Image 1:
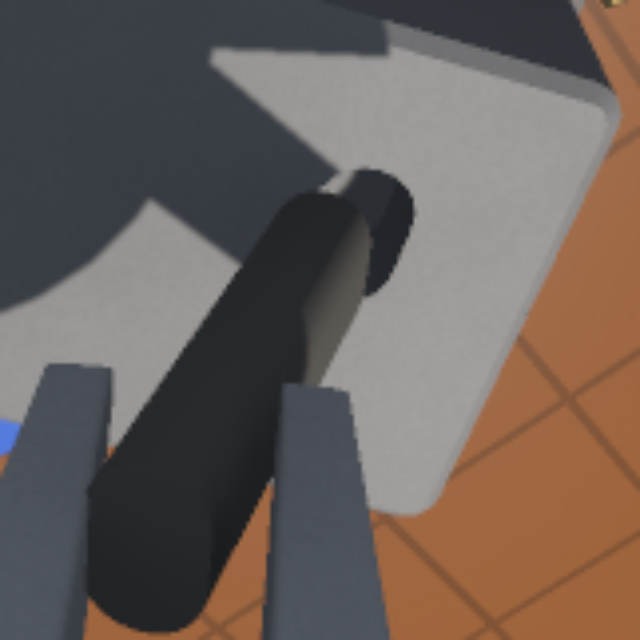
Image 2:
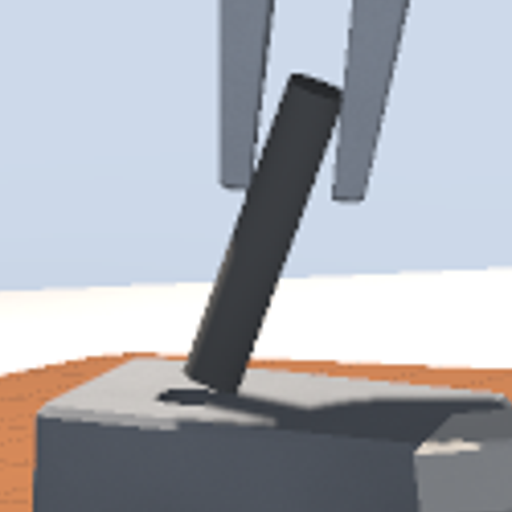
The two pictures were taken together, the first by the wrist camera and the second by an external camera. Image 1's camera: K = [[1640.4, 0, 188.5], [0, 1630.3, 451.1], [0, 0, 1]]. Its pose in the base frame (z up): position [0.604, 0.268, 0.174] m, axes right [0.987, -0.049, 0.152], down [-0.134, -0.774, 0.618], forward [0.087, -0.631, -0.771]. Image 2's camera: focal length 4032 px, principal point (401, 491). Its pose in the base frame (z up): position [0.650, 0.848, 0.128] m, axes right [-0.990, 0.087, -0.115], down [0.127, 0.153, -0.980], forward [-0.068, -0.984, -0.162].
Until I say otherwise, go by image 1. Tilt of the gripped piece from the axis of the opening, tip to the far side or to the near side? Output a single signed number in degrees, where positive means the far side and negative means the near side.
7
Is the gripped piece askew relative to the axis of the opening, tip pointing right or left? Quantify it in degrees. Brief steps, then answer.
Tip at (318, 261)
50 mm back along its center line: (154, 536)
If it were straight, that would be at (350, 596)
The difference has a component of 186.6 px left
At about 13.68 px/mm, that's 186.6 / 13.68 = 13.6 mm
Its back end leans asin(13.6 / 50) = 16° that way, so its tip points right
Answer: Right, 16°
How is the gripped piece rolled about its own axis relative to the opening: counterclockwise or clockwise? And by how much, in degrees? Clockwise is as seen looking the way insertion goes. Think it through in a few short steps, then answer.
Across its tip, its midline runs from (269, 251) to (367, 271)
Matched to the opening, that would run from (271, 242) to (364, 281)
So it's rolled about 13° counterclockwise
Answer: Counterclockwise, 13°
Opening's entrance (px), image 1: (353, 237)
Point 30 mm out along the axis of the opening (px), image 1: (376, 407)
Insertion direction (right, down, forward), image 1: [0.02, -0.59, 0.81]
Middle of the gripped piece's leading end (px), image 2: (212, 377)
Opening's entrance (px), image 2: (189, 396)
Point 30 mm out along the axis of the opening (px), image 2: (197, 218)
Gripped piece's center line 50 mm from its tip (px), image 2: (313, 98)
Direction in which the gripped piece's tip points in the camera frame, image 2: [-0.34, 0.90, 0.25]
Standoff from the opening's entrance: 3.3 mm
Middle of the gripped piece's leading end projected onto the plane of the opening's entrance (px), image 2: (211, 396)
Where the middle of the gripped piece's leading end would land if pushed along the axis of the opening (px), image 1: (316, 245)
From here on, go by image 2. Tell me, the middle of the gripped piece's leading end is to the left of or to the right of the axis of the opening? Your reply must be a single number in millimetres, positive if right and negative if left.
3.6
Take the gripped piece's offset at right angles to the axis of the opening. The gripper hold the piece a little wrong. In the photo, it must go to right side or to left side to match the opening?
Left side
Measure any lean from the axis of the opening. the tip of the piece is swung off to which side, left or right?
left
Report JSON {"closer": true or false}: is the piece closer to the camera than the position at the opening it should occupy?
{"closer": false}
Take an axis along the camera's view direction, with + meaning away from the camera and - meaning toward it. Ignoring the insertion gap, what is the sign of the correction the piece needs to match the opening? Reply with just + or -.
-
